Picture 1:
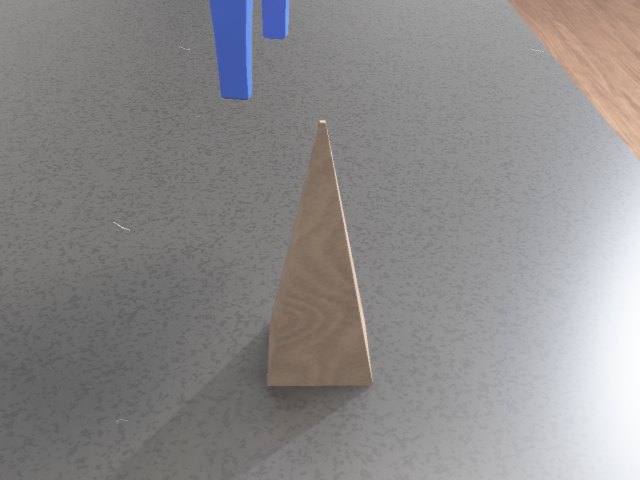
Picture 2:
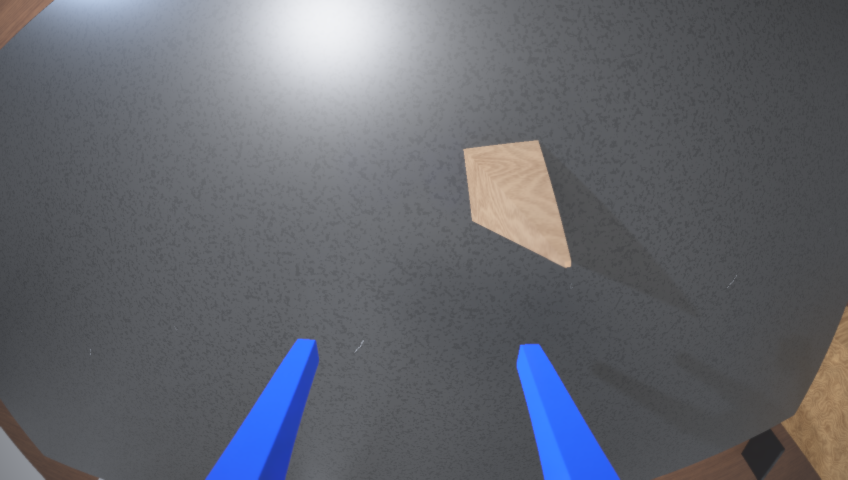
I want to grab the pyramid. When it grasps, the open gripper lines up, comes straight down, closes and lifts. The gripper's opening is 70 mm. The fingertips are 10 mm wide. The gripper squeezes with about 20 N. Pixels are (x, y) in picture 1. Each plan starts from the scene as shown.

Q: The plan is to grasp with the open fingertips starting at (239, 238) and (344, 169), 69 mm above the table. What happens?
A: It slips out as the fingers close.

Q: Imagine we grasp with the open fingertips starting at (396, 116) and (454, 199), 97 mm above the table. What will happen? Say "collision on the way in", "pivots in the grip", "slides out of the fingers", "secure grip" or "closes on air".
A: closes on air

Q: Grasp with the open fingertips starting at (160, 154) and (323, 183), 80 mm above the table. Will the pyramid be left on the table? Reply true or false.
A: true

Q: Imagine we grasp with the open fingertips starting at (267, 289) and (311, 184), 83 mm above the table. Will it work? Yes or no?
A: No

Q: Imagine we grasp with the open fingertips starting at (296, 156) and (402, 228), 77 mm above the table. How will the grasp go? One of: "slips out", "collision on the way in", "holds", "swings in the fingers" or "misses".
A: slips out

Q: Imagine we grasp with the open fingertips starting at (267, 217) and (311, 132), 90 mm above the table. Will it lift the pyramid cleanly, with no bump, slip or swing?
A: No.

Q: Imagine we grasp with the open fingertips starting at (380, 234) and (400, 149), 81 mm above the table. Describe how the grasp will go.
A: The fingers miss it, and close on air.

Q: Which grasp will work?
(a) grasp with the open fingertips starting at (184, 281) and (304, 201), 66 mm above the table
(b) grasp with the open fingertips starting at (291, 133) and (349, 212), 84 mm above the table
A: (b)

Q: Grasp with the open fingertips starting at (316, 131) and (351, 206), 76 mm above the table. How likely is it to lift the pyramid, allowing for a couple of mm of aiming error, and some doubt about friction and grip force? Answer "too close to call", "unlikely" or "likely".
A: too close to call
